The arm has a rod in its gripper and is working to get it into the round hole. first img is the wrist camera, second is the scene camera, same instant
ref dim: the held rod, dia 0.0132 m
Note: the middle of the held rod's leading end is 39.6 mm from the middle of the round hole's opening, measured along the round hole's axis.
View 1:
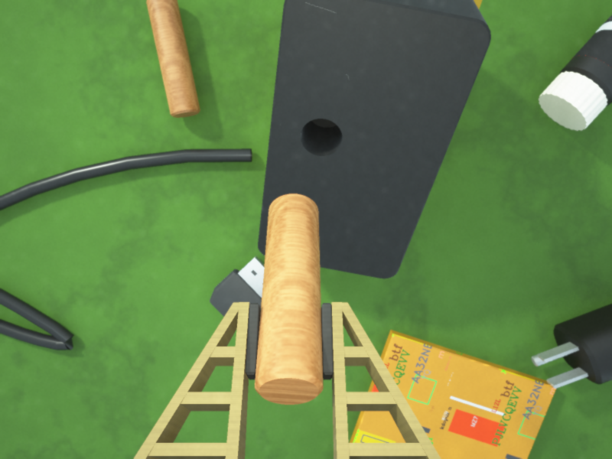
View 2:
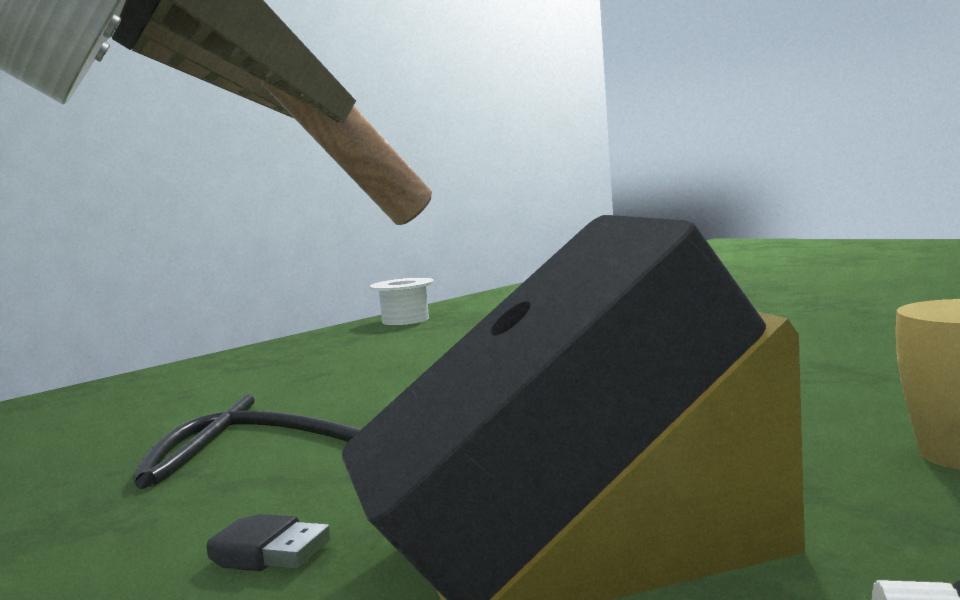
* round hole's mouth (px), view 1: (321,137)
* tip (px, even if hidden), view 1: (293,210)
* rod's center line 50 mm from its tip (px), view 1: (288,389)
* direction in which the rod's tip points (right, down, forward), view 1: [0.00, -0.72, 0.70]
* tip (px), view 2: (415,209)
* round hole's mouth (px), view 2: (510,318)
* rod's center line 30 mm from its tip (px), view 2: (337,125)
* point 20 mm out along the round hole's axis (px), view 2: (465,264)
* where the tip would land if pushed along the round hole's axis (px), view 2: (505,317)
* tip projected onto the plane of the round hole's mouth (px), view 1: (309,136)
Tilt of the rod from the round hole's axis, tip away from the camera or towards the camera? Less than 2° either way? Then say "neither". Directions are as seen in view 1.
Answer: towards
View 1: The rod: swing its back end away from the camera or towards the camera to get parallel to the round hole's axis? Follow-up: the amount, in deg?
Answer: towards, 4°
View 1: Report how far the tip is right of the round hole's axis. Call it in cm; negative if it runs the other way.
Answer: -0.39
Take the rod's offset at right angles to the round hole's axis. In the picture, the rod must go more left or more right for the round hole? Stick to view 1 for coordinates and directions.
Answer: More right
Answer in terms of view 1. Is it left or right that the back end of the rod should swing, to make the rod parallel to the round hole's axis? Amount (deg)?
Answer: left, 7°
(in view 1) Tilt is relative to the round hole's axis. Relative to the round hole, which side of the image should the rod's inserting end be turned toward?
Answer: Right
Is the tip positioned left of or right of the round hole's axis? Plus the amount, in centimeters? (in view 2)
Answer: left, 0.10 cm
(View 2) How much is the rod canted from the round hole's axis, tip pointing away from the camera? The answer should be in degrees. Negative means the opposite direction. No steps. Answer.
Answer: 8
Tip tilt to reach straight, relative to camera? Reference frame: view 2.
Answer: 8° toward the camera.
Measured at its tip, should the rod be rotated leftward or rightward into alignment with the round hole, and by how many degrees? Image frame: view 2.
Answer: Leftward, 3°
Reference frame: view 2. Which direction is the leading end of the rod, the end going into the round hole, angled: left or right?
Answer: right
